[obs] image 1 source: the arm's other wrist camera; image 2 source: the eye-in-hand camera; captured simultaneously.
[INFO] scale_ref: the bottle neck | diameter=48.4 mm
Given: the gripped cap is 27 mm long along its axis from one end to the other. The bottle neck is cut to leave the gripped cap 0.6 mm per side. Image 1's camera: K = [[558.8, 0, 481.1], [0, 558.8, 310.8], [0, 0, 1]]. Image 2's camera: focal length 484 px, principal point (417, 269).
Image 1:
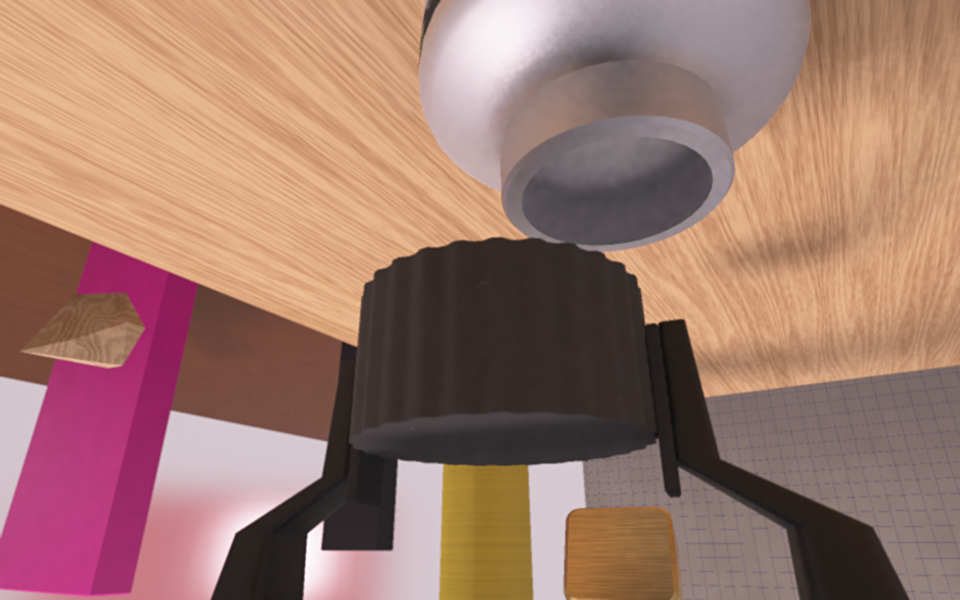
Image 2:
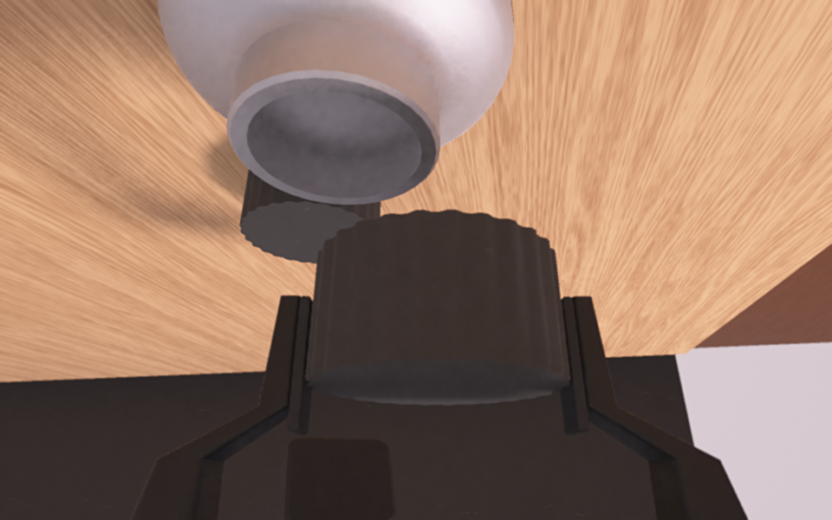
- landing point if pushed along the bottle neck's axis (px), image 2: (434, 175)
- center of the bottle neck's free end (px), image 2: (336, 153)
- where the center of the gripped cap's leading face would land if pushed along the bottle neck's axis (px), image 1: (498, 198)
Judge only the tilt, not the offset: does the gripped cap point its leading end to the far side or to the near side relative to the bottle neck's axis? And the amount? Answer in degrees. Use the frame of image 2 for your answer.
far side, 0.1°
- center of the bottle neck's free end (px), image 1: (614, 199)
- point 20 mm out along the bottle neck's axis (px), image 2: (330, 229)
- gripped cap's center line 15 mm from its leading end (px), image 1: (501, 380)
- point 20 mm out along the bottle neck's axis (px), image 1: (623, 283)
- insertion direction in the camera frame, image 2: [0.00, -0.92, 0.39]
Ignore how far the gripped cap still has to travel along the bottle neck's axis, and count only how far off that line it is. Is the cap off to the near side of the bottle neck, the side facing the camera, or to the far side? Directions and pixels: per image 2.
far
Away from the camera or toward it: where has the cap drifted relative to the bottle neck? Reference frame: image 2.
Away from it
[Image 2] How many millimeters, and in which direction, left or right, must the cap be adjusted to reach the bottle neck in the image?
23.7 mm, left
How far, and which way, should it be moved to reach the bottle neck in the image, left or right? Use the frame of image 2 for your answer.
23.7 mm left
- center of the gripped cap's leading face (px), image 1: (500, 306)
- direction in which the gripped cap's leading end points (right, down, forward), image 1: [-0.01, -0.92, 0.39]
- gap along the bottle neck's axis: 25.2 mm
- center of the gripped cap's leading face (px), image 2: (435, 268)
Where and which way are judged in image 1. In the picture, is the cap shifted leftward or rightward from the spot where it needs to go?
It's shifted leftward.
